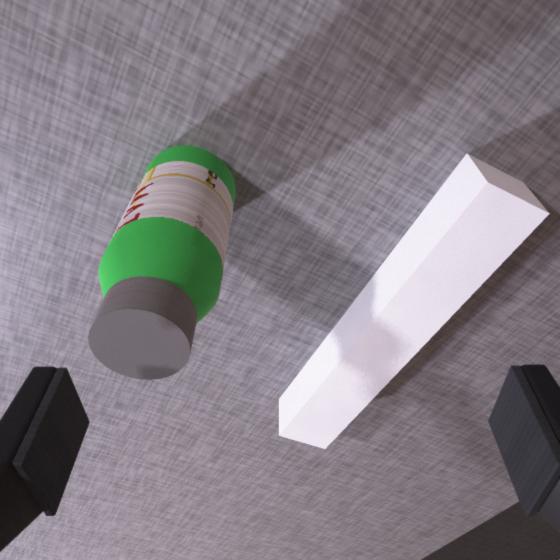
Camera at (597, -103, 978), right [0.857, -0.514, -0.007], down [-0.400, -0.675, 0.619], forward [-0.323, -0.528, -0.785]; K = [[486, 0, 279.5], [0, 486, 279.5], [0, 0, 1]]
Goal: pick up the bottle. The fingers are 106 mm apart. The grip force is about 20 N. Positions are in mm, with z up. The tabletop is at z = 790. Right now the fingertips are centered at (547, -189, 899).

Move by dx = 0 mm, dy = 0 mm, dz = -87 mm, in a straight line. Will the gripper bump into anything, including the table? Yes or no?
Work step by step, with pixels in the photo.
Path of the gripper's tip: (287, 394) to (286, 217)
Height above the table: 109 mm to 22 mm
After 16 mm, a finger hits the bottle at (101, 361).
Answer: Yes
